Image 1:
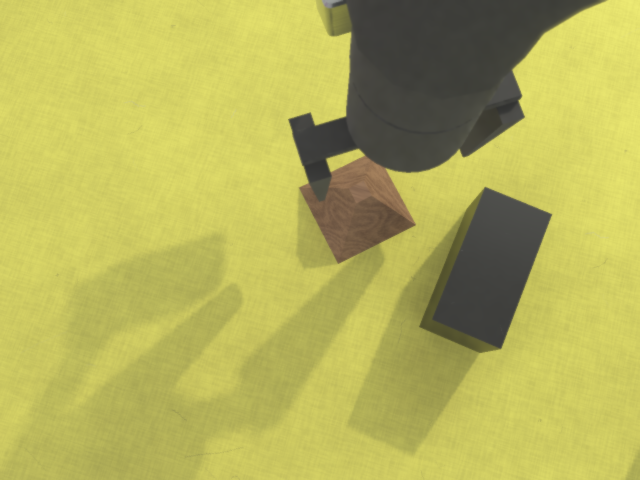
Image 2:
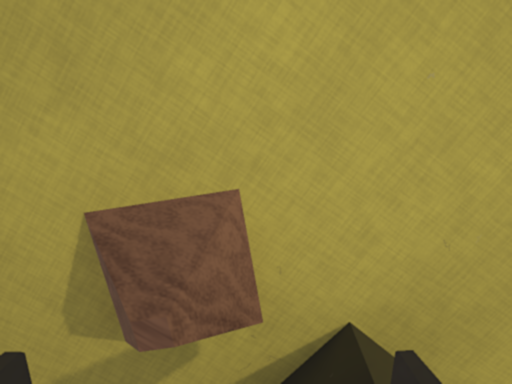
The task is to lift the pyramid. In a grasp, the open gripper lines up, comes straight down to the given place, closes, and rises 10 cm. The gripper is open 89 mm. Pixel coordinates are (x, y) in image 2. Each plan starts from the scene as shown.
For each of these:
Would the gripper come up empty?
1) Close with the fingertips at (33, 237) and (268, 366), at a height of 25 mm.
Yes
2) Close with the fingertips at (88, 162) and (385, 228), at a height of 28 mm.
Yes
